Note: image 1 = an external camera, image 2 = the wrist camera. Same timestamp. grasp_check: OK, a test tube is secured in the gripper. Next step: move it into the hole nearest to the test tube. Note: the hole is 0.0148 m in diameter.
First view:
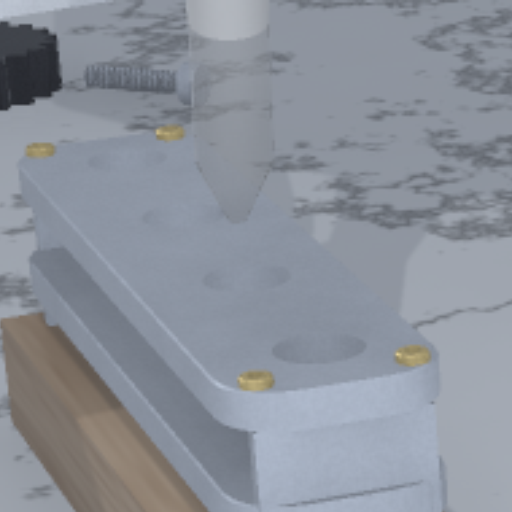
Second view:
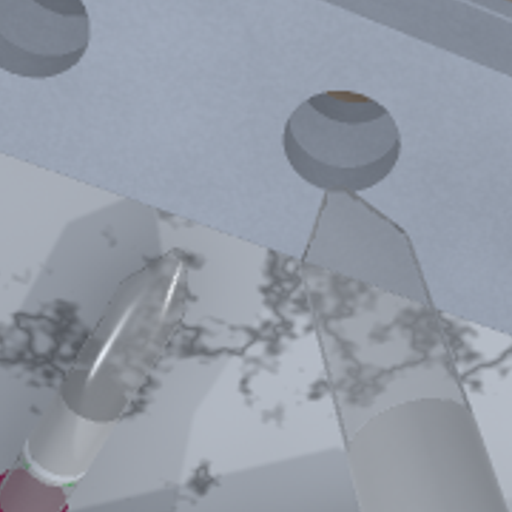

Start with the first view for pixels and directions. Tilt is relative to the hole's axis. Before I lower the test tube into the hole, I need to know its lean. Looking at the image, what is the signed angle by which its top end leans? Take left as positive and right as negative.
-2°
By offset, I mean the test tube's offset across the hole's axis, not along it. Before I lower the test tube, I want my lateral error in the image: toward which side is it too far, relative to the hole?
The left.
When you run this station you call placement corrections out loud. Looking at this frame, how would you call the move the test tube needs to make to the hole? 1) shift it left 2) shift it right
2
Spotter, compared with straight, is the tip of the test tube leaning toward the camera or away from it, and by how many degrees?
Away from the camera, 18°
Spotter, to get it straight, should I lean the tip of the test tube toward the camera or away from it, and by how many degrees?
Toward the camera, 18°
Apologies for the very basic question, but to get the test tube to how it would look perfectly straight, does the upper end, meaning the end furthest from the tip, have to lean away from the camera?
Yes
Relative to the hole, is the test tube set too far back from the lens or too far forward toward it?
Too far forward toward the lens, 1 mm.
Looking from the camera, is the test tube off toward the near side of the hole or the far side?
Near side
